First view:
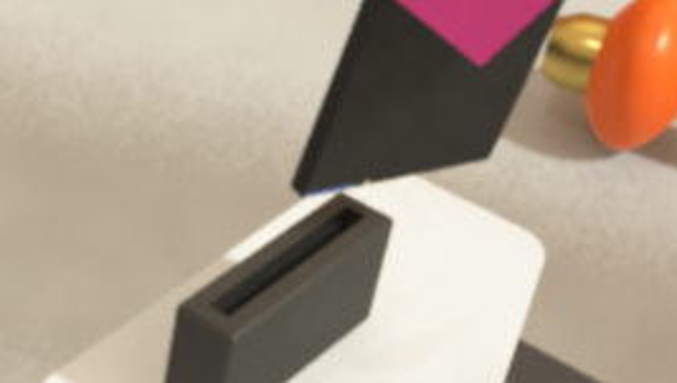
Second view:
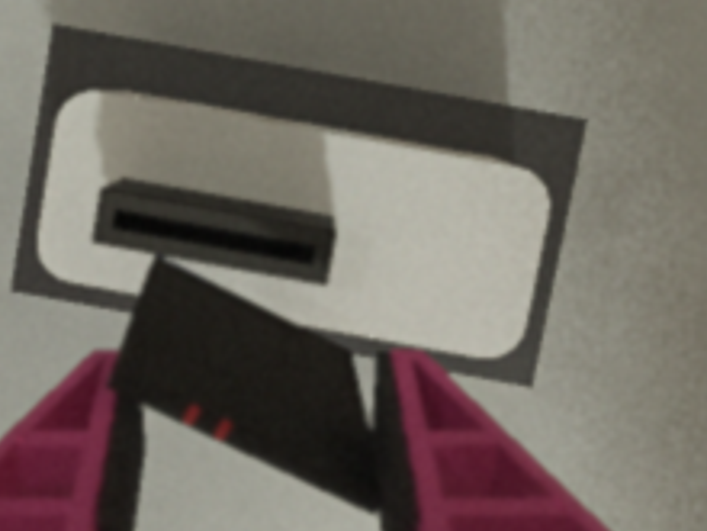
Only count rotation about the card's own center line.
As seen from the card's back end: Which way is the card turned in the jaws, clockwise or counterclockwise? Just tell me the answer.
Clockwise

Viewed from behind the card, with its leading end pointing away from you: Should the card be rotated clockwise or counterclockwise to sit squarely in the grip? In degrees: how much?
27 degrees counterclockwise

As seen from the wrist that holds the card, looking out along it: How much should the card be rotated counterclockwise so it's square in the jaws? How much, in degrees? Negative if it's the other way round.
27

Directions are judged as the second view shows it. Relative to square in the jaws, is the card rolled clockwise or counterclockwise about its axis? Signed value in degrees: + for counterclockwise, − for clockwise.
-27
